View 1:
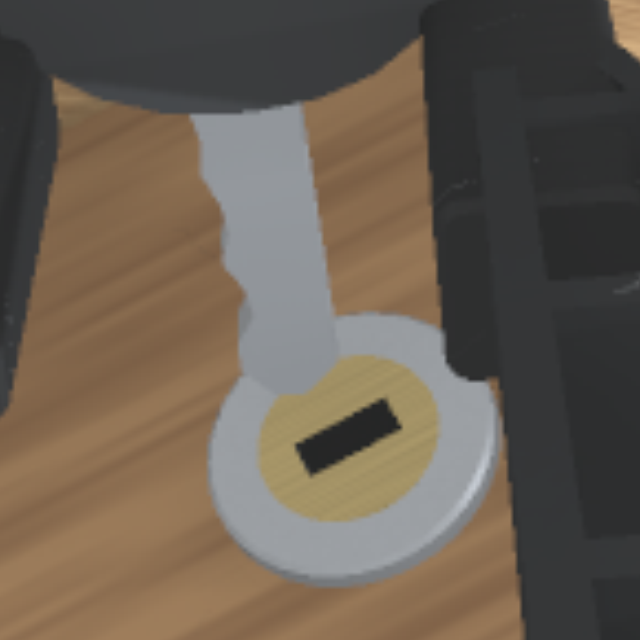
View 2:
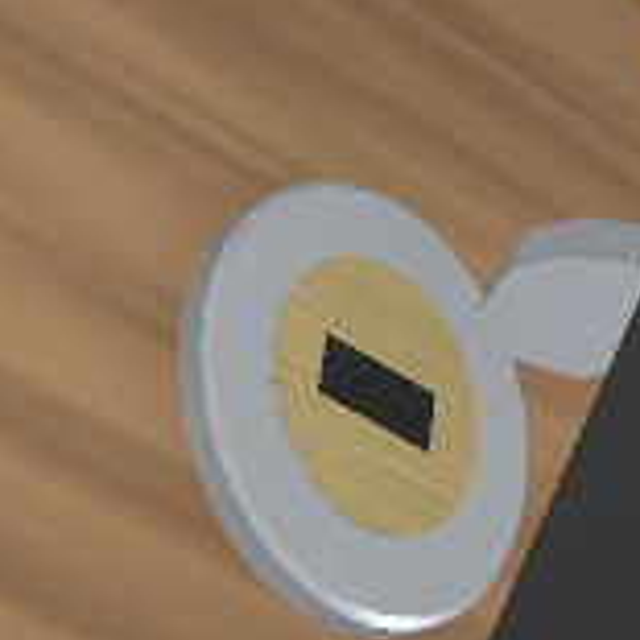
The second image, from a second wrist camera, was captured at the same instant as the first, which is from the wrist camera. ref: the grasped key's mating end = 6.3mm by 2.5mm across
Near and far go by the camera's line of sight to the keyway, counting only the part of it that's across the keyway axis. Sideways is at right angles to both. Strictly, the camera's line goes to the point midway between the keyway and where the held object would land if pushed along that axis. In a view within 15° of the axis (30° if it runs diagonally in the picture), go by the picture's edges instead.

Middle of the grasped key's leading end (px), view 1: (291, 378)
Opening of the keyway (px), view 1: (348, 437)
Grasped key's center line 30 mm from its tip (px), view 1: (235, 61)
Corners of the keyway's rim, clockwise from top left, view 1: (294, 444), (385, 396), (402, 429), (310, 478)
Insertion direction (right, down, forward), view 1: [0.24, 0.60, 0.77]
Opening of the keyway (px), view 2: (377, 393)
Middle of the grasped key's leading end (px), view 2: (491, 316)
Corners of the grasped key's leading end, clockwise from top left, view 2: (488, 279), (510, 313), (494, 353), (472, 319)
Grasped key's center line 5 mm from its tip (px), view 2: (591, 290)
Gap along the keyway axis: 9 mm
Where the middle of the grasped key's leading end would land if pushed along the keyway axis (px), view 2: (356, 374)
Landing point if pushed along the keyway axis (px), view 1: (328, 443)

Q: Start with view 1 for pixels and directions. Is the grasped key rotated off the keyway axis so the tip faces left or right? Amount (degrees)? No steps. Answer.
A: Left, 11 deg

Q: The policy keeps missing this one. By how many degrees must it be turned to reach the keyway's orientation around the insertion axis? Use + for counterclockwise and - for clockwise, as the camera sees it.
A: 20°
